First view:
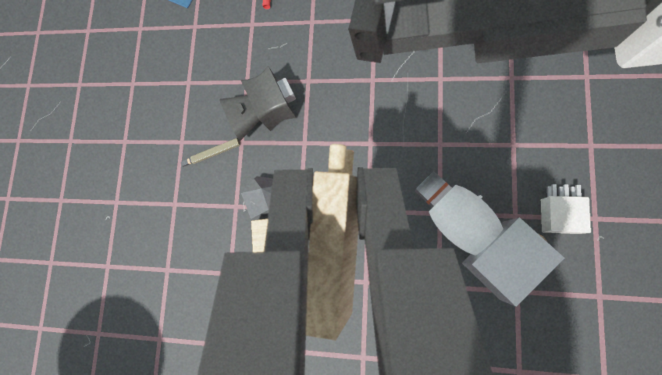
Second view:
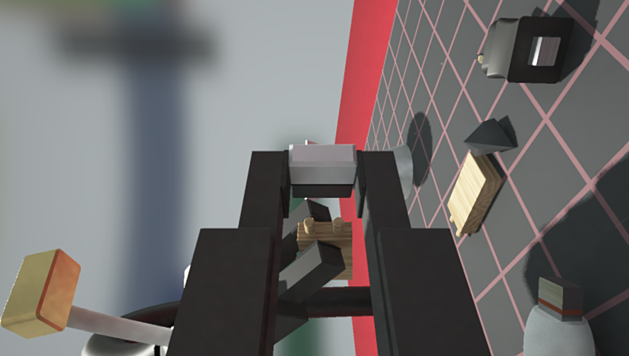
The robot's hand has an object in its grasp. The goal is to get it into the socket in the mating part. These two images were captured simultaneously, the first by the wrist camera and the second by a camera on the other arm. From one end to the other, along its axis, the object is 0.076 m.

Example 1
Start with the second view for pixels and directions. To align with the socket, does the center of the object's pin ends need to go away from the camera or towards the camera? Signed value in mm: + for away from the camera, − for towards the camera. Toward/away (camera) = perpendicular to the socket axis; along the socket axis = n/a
0
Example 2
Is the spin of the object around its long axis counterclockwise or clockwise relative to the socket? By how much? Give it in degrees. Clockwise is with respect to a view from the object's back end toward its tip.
Counterclockwise, 2 degrees
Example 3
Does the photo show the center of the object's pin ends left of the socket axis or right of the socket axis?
Right
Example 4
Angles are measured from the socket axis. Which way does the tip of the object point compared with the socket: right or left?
Left
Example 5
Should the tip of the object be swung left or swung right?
It should be swung right.
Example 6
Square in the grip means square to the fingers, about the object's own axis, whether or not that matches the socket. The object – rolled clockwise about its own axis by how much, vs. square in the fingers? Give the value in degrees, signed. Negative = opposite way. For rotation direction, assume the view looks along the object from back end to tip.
-14
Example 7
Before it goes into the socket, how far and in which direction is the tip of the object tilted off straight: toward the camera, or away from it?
8° away from the camera
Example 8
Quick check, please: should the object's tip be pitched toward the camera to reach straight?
Yes
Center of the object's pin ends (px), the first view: (342, 147)
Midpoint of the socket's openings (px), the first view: (365, 47)
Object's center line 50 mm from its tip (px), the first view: (334, 262)
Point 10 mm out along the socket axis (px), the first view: (360, 68)
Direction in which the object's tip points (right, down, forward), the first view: [0.08, -1.00, 0.01]
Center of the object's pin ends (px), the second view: (323, 221)
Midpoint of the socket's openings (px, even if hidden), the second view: (321, 187)
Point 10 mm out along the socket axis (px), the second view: (321, 196)
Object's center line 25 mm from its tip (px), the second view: (325, 240)
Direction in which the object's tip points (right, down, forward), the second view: [-0.08, -0.61, -0.79]
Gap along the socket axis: 45 mm
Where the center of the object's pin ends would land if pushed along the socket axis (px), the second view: (325, 187)
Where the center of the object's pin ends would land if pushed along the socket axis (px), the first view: (366, 49)
